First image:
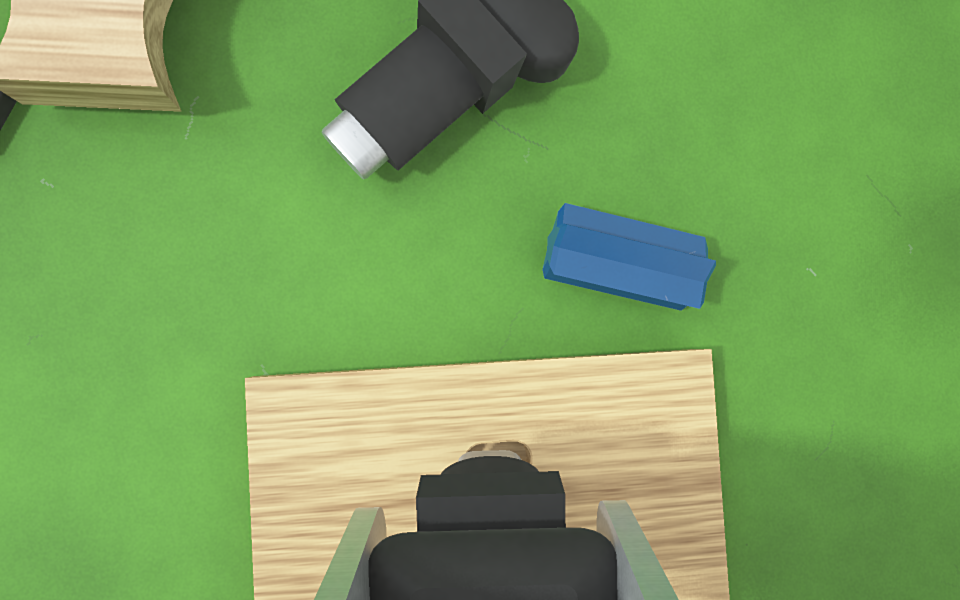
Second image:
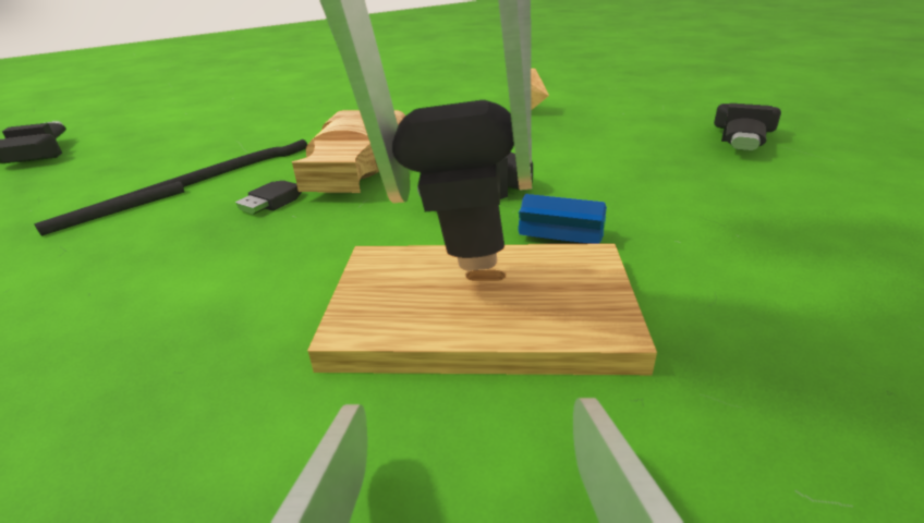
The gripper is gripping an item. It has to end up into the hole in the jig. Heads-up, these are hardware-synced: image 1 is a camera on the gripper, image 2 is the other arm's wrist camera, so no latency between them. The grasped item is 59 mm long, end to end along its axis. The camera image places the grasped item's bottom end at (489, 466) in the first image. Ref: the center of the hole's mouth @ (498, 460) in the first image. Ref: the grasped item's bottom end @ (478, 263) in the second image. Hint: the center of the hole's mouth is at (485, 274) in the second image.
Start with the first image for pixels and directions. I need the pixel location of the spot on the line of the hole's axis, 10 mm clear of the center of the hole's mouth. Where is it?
(504, 467)
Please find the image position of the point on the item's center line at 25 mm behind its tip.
(491, 514)
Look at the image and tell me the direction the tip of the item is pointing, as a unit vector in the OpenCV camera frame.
[0.00, -0.13, 0.99]
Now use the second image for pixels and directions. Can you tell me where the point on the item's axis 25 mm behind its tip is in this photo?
(467, 207)
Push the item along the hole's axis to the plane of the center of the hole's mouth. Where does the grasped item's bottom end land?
(478, 275)
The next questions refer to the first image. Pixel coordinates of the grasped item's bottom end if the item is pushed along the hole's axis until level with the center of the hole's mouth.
(486, 462)
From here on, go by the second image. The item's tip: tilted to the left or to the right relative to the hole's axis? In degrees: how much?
7° right
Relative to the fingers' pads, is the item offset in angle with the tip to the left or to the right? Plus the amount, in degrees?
0°
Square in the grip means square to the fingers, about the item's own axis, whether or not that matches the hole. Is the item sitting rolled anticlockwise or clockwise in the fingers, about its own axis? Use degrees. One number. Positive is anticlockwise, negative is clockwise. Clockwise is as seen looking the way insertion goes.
0
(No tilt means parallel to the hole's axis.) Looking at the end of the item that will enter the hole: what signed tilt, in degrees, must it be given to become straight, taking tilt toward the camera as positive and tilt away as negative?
10°
